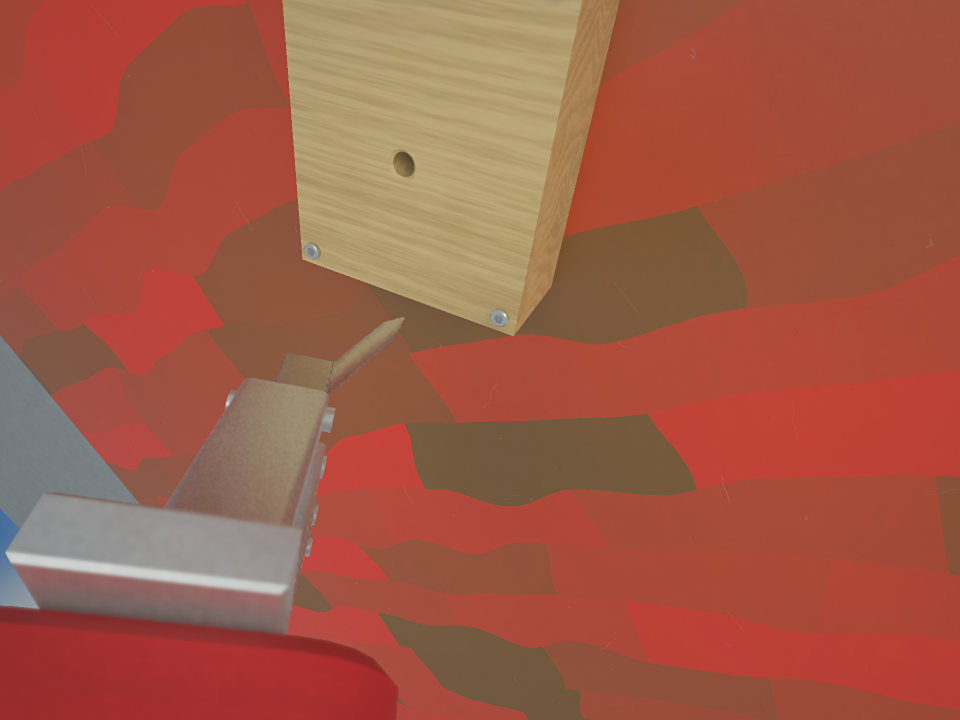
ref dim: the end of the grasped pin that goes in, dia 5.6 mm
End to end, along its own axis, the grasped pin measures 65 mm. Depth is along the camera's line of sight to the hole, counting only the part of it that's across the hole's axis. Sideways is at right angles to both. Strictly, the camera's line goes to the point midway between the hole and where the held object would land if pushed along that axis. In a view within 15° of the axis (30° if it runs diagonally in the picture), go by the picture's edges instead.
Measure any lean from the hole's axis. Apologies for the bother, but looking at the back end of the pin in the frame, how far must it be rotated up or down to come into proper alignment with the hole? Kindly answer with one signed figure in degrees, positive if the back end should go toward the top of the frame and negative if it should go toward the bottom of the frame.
-2°

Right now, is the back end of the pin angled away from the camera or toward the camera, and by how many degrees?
Toward the camera, 2 degrees

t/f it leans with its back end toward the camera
true

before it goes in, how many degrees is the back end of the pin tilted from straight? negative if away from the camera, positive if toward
+2°

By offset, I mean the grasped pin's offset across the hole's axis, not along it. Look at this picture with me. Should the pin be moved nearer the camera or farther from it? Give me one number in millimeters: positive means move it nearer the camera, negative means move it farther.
+18 mm

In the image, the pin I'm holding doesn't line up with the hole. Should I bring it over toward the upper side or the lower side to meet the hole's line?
upper
